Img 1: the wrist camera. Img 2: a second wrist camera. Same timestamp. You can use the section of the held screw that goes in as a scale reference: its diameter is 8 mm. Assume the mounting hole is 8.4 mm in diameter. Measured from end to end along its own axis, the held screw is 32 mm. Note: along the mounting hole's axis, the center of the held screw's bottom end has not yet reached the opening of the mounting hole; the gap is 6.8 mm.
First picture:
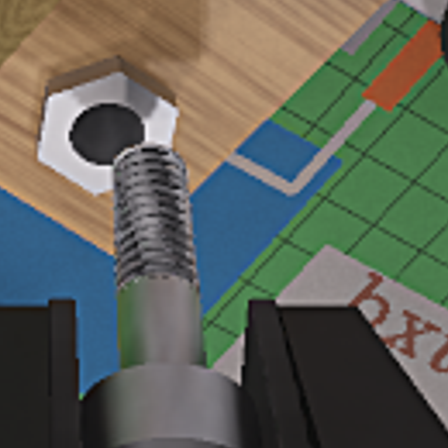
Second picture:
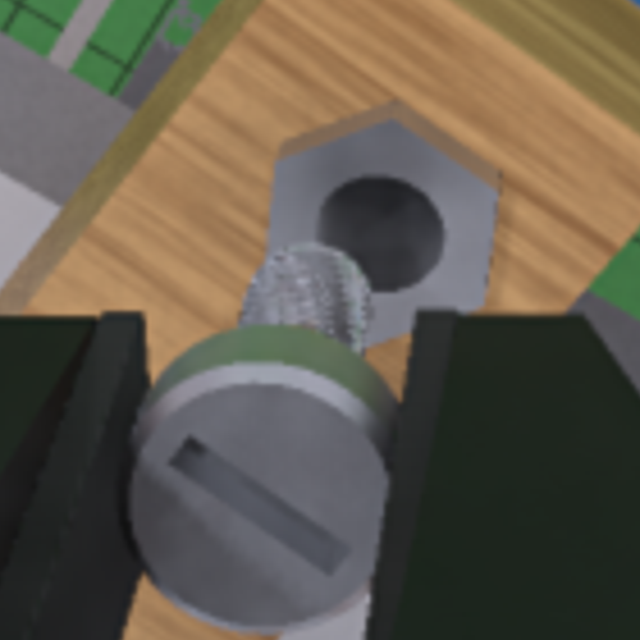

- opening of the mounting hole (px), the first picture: [107, 134]
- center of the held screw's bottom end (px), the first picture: [148, 167]
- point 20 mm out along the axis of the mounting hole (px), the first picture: [126, 279]
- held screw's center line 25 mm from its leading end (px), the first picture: [166, 410]
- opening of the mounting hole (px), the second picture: [380, 234]
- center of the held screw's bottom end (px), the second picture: [310, 301]
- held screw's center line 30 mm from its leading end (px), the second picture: [264, 488]
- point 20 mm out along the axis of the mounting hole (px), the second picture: [342, 389]
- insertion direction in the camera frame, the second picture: [0.08, -0.39, 0.92]
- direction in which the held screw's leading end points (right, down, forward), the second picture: [0.02, -0.25, 0.97]
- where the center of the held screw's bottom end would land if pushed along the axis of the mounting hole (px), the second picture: [323, 252]
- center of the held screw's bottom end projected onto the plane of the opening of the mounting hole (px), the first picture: [141, 124]

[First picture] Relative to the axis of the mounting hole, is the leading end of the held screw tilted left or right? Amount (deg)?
right, 5°

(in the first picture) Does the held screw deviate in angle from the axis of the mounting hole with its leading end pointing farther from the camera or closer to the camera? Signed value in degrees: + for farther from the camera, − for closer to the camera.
-8

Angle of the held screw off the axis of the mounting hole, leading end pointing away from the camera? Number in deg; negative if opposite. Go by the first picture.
-8
